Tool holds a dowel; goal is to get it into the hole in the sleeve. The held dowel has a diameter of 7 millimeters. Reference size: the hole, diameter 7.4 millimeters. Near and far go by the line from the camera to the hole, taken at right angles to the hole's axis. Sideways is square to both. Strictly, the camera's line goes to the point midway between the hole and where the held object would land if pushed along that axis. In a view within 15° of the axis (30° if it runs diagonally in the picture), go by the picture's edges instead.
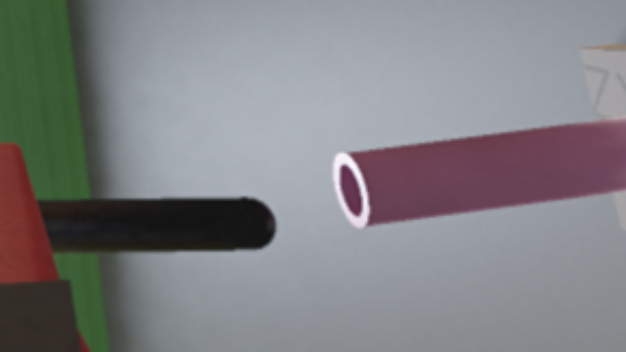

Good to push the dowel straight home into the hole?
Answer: Not yet. Swing the dowel's rear end 6° down in the image and 4° away from the camera, pivoting on its tip. Shift the dowel 3.0 mm up in the image. Then slide it straight in.
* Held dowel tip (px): (274, 223)
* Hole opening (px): (350, 189)
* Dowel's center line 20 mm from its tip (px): (134, 225)
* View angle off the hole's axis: 67°
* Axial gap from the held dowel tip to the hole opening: 11.9 mm
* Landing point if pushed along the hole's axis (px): (355, 212)
